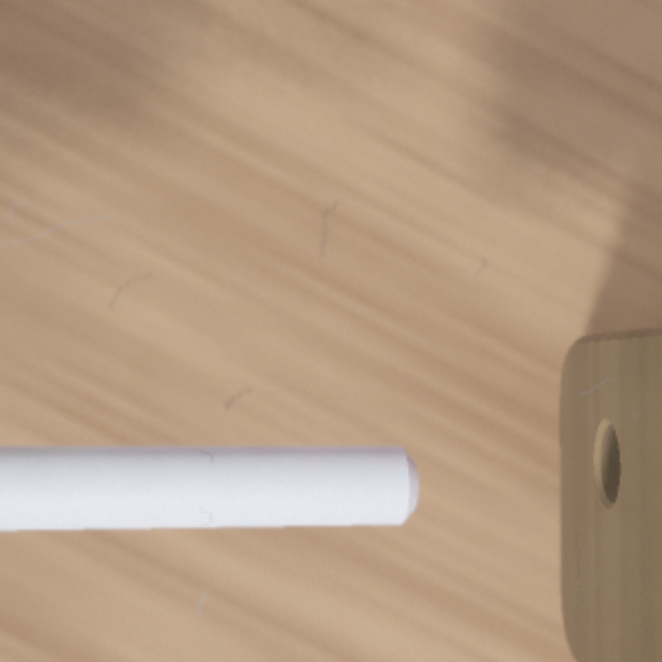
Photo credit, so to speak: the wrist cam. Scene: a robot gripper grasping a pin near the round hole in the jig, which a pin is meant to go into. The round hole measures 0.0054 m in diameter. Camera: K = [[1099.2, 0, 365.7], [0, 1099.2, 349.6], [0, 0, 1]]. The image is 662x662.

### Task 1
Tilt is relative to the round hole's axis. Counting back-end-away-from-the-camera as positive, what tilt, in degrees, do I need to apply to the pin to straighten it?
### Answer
8 degrees

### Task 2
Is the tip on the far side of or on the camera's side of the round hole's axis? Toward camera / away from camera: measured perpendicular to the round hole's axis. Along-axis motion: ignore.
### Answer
camera's side

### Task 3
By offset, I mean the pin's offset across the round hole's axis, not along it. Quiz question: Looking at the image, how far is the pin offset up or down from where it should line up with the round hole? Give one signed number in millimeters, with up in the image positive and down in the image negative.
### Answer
-1 mm

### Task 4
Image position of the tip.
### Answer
[411, 484]

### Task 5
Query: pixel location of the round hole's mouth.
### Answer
[606, 463]

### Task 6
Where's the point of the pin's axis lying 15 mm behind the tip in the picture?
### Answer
[182, 486]

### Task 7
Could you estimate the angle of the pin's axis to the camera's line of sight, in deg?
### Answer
76

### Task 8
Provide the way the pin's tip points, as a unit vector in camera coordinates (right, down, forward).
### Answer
[0.98, 0.02, 0.21]

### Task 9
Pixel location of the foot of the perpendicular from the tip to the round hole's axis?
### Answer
[408, 465]

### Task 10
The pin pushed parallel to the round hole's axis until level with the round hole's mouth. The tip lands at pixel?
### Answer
[613, 482]
